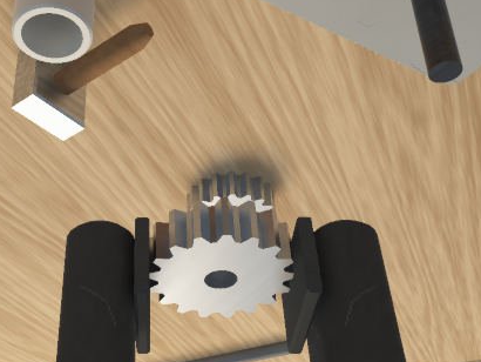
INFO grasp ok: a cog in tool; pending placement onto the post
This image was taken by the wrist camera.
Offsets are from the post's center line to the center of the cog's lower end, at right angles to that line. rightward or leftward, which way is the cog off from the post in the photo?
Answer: leftward
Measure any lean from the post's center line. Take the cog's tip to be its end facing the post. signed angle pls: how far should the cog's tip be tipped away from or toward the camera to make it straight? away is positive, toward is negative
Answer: -7.3°
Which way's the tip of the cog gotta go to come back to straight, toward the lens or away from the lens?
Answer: Toward
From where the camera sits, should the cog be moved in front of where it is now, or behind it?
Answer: in front
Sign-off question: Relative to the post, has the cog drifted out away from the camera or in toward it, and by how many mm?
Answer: Out away from the camera, 6.9 mm
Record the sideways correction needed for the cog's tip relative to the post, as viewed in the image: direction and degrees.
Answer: Right, 2.2°
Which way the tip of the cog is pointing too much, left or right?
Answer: It points too much to the left.
